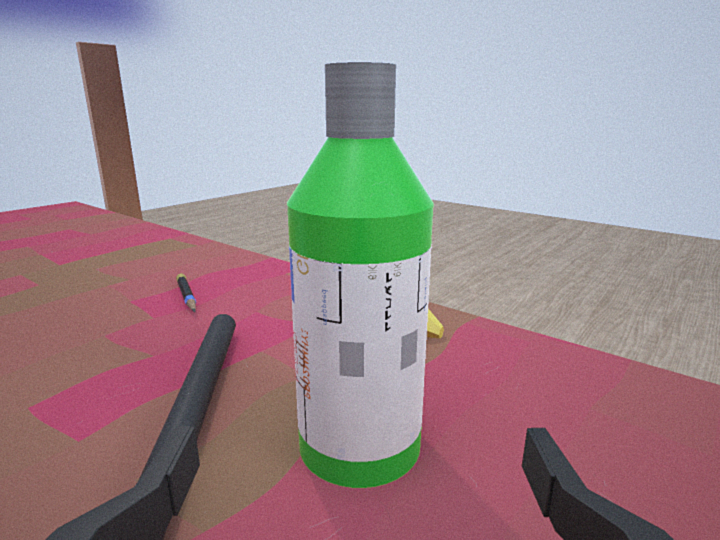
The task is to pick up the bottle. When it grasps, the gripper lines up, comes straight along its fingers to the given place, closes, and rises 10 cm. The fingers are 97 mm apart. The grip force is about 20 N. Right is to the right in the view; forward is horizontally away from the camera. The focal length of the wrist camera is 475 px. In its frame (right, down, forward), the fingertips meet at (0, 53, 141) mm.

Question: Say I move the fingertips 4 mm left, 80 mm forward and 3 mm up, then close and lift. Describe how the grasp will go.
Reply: It's held firmly, and lifts cleanly.

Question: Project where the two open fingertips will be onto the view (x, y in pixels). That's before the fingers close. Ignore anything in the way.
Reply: (245, 321) and (459, 321)

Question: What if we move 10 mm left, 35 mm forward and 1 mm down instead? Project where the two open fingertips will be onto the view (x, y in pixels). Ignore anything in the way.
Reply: (201, 382) and (466, 383)

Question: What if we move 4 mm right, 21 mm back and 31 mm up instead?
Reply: (172, 399) and (586, 401)

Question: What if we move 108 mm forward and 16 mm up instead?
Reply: (263, 272) and (457, 272)

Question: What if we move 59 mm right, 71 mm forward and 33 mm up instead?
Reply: (386, 264) and (620, 265)
